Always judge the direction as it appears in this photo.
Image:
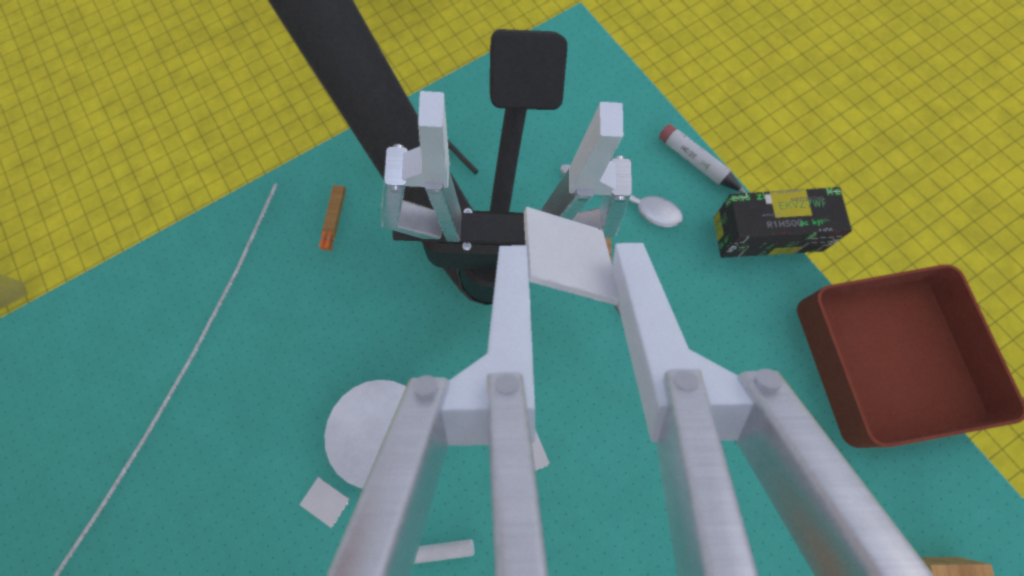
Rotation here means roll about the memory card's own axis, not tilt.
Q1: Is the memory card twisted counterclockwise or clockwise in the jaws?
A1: Clockwise
